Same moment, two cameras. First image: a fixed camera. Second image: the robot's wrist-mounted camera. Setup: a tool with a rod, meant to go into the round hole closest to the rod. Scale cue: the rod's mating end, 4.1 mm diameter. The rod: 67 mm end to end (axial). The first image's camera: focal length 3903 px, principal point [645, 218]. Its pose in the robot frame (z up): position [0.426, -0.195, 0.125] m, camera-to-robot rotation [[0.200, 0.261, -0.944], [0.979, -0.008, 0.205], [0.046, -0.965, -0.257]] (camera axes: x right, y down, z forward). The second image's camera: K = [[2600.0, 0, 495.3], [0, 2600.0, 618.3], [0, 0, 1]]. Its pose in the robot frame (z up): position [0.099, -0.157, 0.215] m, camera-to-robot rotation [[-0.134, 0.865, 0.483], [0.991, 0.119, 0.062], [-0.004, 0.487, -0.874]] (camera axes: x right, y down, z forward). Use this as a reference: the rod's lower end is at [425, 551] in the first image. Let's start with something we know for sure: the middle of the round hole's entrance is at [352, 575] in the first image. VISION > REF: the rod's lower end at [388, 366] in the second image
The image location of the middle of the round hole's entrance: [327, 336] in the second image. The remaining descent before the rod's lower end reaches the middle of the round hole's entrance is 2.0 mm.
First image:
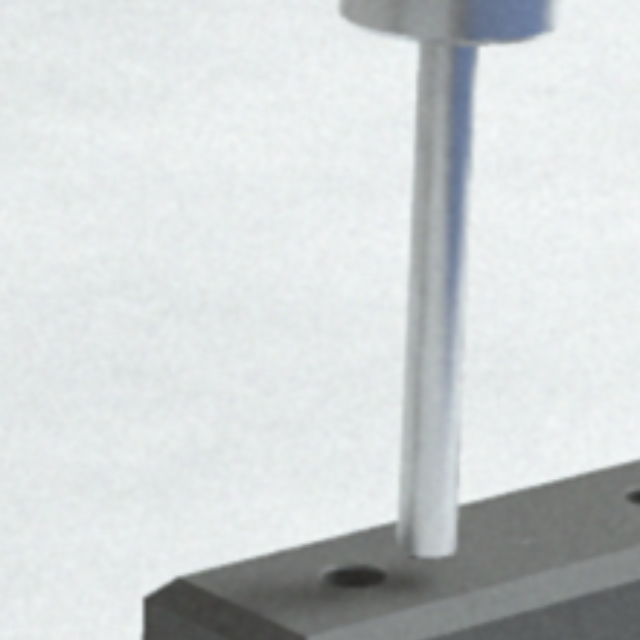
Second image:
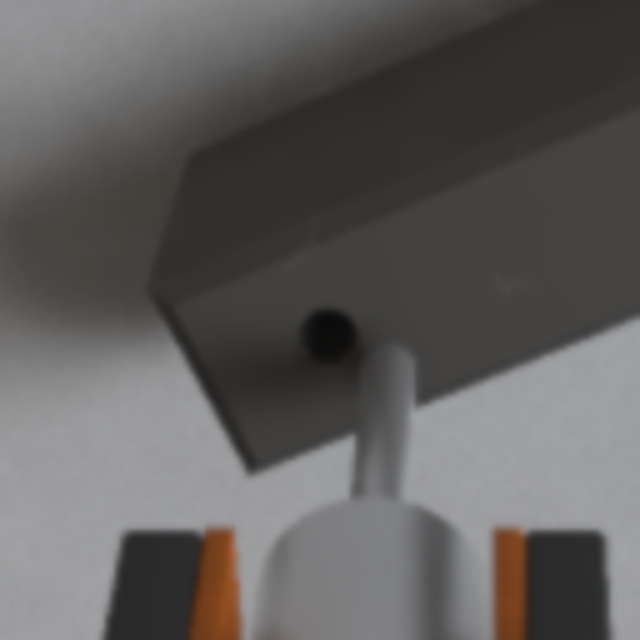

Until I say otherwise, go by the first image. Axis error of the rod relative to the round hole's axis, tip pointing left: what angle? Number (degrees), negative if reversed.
1

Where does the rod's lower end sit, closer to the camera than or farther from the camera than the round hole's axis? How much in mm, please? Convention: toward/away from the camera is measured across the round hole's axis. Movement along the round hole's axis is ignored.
closer, 0.3 mm

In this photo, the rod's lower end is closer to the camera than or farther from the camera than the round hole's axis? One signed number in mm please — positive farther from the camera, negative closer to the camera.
-0.3

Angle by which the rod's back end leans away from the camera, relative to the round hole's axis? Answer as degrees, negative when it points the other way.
0
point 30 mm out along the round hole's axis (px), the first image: [364, 148]
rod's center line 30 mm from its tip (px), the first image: [445, 121]
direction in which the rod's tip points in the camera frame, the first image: [-0.06, 0.97, 0.25]
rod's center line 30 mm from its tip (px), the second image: [376, 550]
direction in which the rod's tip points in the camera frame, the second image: [-0.01, -0.48, 0.88]
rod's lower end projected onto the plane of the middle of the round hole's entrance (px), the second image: [389, 356]
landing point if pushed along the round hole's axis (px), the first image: [424, 578]
